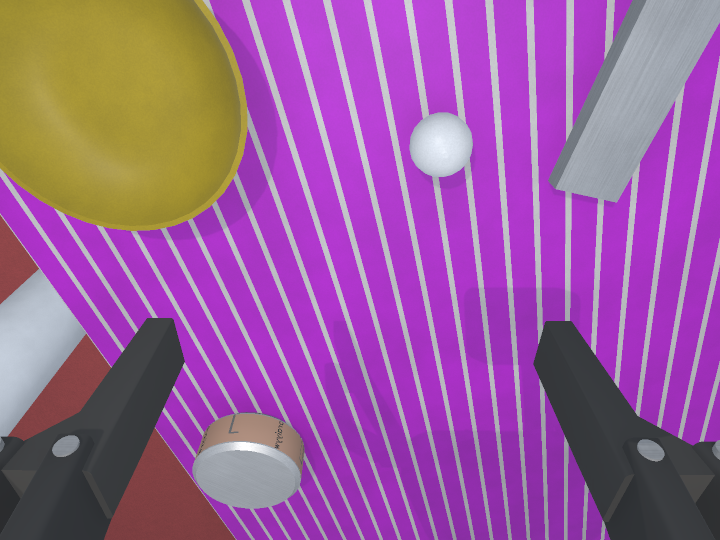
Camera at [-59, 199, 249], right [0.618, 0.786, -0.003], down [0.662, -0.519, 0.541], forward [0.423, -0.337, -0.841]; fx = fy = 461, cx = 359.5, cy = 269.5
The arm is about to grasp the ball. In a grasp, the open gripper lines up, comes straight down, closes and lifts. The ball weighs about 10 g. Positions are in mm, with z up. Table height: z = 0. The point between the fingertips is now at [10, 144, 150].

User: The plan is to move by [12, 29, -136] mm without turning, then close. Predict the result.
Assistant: It's held firmly, and lifts cleanly.
